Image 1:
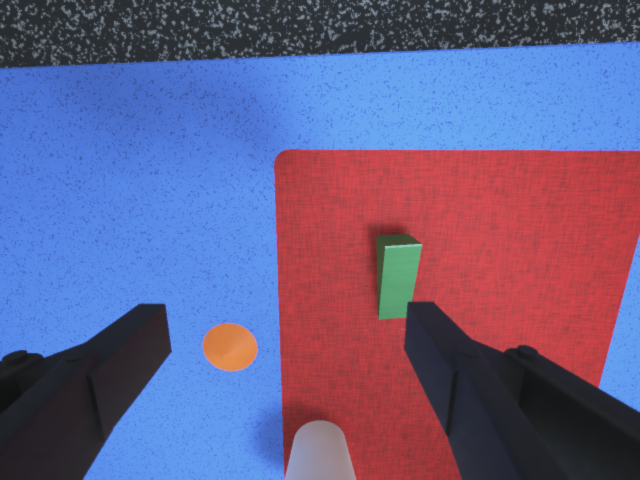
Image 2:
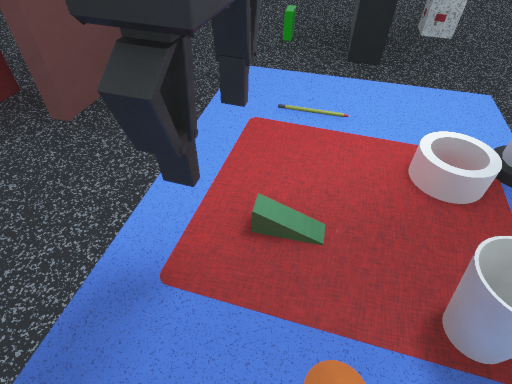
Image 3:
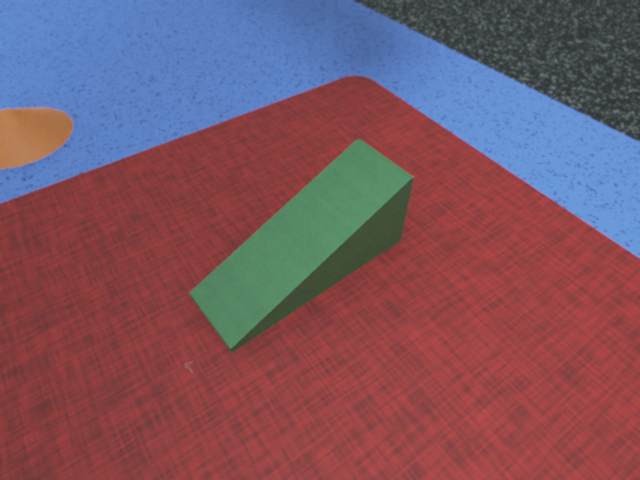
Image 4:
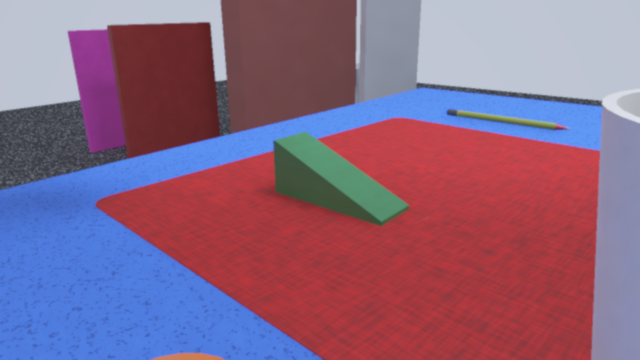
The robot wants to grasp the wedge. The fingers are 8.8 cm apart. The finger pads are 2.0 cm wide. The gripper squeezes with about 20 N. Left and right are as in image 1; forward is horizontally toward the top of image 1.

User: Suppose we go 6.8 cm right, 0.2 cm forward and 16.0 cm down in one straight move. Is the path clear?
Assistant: Yes
